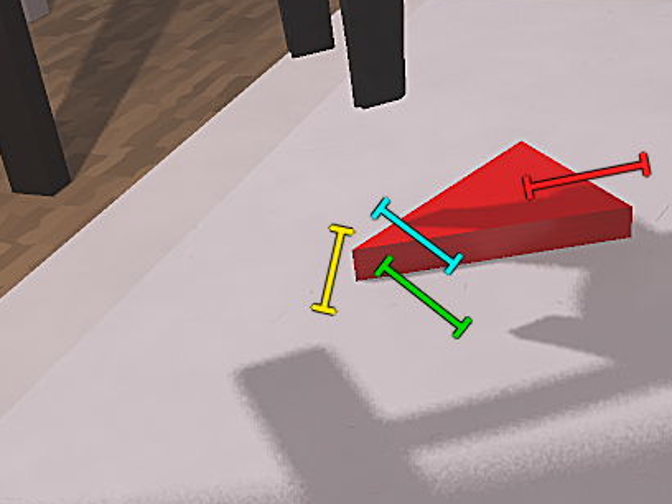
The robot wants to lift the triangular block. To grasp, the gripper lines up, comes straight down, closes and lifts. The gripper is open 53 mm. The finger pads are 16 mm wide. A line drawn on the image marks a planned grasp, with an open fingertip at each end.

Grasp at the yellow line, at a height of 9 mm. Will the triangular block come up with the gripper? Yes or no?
No
